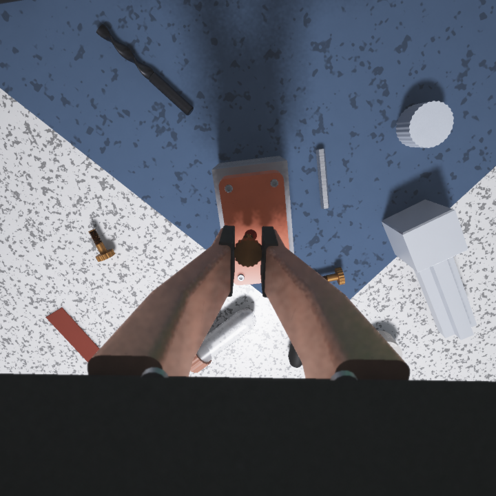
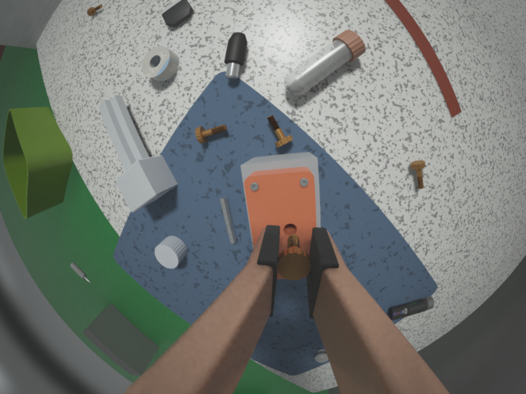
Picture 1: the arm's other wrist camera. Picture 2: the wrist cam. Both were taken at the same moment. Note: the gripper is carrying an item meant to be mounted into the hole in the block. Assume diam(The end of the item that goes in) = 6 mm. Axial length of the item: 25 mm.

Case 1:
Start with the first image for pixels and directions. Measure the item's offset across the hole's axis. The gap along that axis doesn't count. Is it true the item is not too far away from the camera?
Yes
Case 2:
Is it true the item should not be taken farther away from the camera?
No
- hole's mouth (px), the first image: (250, 235)
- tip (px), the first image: (248, 238)
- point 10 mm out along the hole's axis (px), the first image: (250, 240)
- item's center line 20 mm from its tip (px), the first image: (248, 250)
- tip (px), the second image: (293, 239)
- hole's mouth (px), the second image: (290, 229)
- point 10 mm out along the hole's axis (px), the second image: (290, 238)
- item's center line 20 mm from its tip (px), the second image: (293, 261)
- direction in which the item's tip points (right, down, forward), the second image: [0.12, -0.28, 0.95]
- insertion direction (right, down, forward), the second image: [0.12, -0.28, 0.95]
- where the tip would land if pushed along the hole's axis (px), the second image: (293, 231)
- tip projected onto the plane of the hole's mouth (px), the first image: (248, 233)
